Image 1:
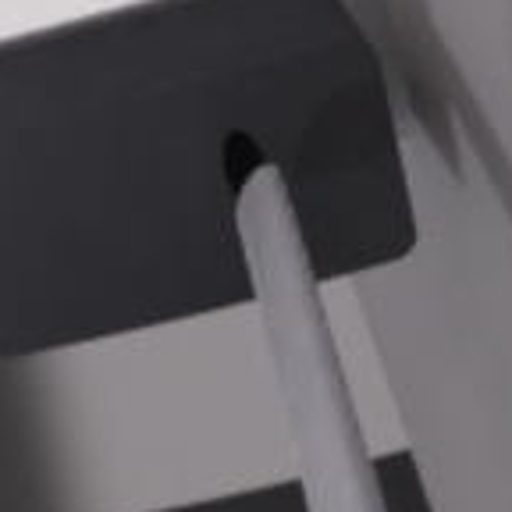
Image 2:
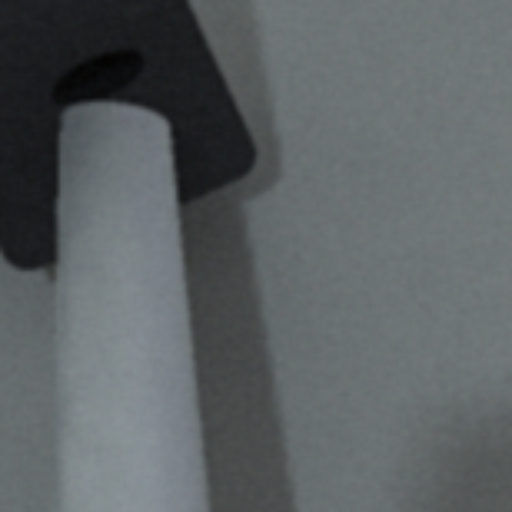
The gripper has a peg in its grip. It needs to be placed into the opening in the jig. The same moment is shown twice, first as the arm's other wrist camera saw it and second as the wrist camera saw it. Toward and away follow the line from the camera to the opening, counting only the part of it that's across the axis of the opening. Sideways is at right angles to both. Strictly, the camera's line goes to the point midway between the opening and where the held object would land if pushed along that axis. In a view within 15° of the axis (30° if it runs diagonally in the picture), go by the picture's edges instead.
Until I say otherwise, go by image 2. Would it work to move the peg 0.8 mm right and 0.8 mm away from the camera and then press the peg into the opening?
No. That move goes the wrong way. Swing the peg's rear end 18° right, pivoting on its tip. Turn it 25° counterclockwise, as seen from its rear end. Shift the peg 0.8 mm right and 0.8 mm toward the camera. Then guide it straight in.
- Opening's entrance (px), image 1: (245, 169)
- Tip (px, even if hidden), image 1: (258, 196)
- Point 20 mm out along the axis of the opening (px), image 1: (260, 234)
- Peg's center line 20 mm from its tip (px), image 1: (289, 304)
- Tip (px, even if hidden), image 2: (114, 118)
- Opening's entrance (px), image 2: (98, 78)
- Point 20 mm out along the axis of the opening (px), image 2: (151, 165)
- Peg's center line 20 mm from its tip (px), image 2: (119, 237)
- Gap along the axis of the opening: 7.9 mm
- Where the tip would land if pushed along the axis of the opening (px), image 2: (95, 86)
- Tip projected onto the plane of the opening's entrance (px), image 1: (252, 172)
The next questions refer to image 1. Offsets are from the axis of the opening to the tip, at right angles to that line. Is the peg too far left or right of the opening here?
right
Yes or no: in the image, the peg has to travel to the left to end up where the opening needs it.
Yes
